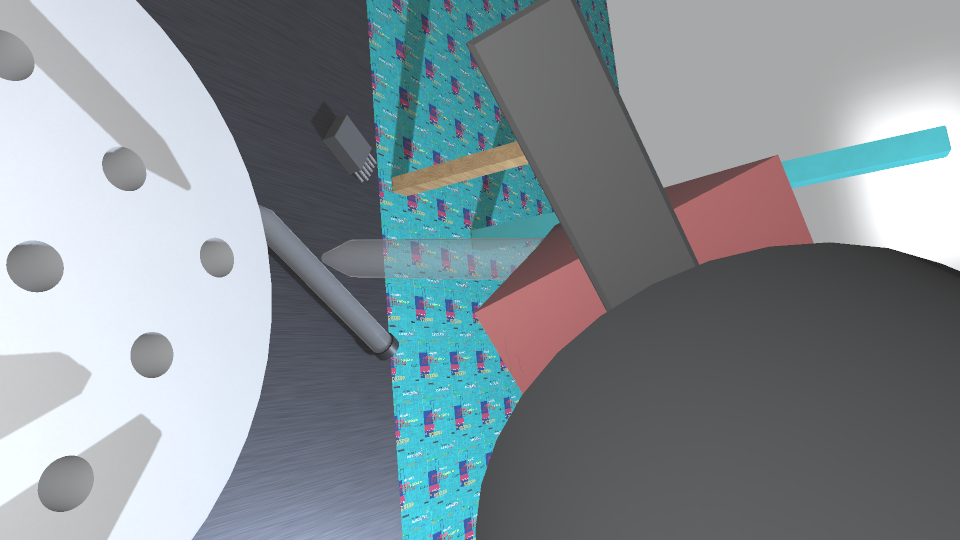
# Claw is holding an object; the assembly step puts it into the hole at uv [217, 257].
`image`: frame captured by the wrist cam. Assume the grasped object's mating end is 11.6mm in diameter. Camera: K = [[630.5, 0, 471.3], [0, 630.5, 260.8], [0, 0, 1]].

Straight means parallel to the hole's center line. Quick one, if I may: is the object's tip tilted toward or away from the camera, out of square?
Toward
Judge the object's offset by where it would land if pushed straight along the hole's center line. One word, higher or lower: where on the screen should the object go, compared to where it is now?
higher
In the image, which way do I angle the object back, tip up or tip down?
Tip down
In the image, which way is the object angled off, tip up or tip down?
Tip up
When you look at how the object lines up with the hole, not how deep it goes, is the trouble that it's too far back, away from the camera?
Yes
